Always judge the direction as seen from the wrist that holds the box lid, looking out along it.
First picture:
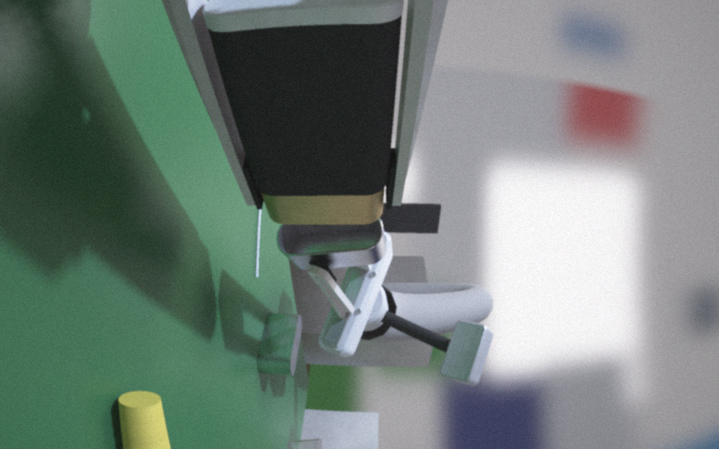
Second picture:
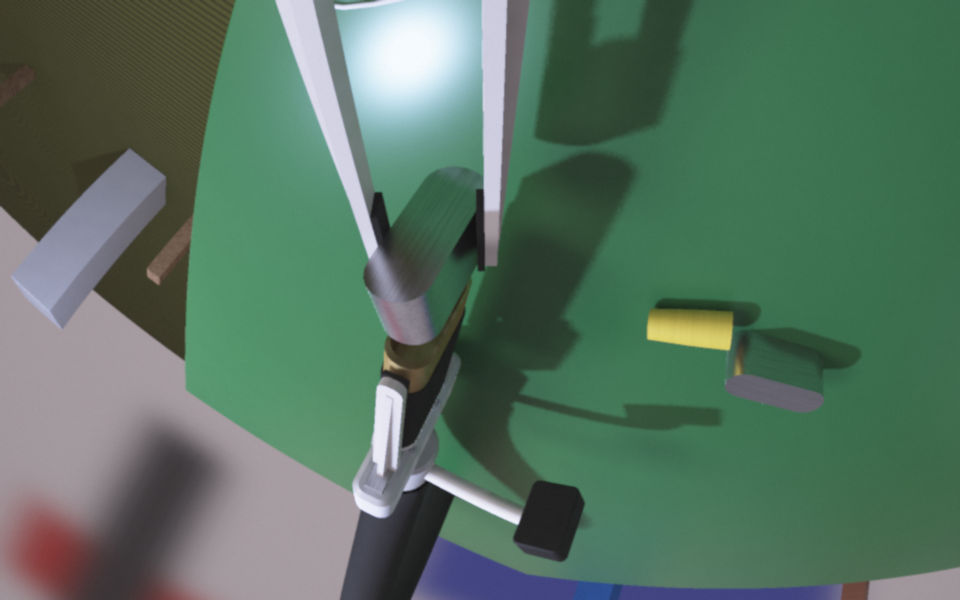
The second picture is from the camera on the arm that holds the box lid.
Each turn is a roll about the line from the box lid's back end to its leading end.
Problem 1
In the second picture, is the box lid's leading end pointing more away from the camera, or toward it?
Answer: Away
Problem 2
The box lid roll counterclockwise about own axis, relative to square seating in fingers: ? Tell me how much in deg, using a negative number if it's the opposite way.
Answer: -25
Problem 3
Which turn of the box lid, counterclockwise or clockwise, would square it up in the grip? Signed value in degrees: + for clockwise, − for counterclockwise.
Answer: -25
